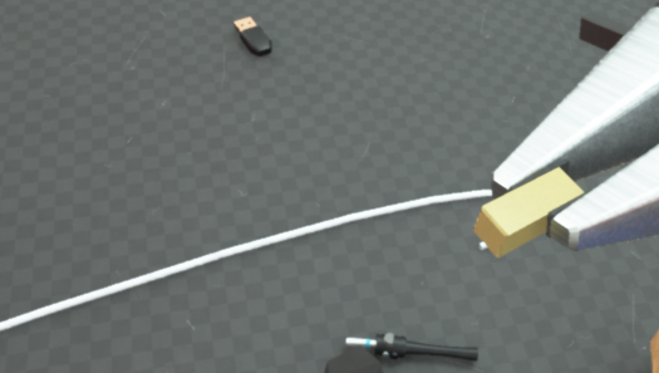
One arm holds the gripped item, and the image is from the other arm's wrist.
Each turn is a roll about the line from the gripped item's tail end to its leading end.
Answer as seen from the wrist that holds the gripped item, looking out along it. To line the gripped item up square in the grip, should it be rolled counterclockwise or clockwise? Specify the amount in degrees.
Clockwise, 19 degrees
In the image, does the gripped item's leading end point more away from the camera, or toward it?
Toward
